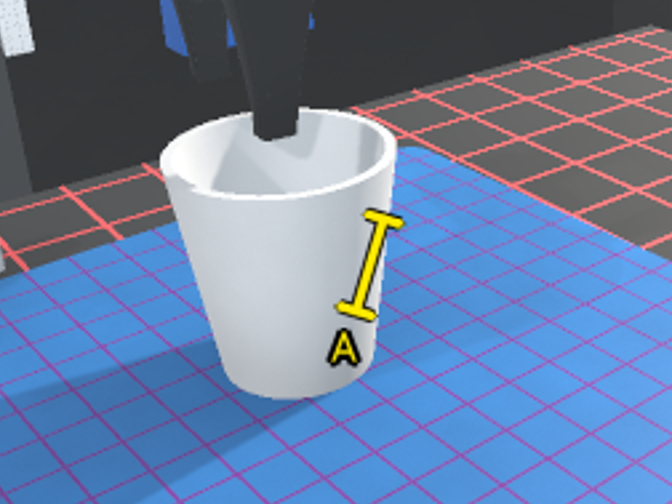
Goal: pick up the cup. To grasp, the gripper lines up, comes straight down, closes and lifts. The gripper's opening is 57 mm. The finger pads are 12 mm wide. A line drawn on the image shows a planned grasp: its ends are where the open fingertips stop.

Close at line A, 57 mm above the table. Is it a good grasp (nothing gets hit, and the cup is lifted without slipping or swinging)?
No
